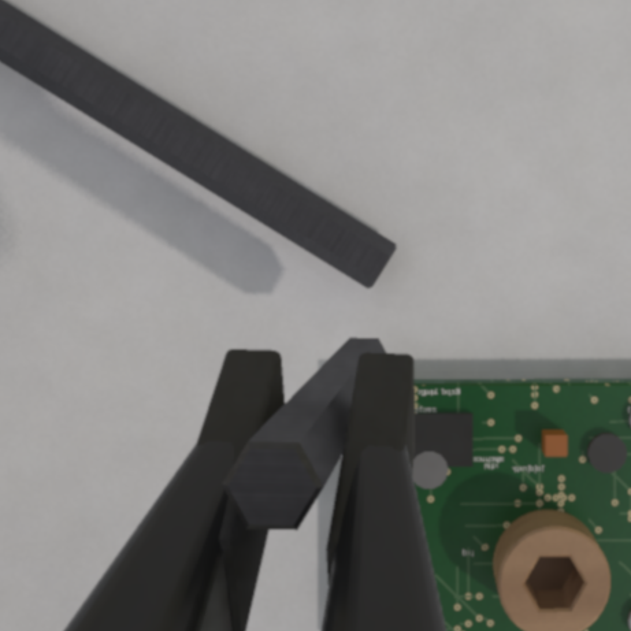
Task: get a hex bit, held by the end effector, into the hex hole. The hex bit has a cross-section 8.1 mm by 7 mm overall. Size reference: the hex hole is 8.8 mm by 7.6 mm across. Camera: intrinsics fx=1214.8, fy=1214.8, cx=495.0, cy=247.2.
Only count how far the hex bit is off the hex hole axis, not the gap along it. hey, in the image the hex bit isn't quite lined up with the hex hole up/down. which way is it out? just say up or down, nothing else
up

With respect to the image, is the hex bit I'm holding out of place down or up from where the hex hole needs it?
up

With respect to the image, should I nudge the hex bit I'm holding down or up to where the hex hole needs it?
down

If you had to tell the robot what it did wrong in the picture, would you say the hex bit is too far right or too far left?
I'd say it's too far left.

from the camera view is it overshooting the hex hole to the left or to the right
to the left

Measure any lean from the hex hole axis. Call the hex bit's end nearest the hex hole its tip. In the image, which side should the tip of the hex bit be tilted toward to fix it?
Left

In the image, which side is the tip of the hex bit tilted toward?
Right

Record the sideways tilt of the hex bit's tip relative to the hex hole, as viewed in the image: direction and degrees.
Right, 3.4°
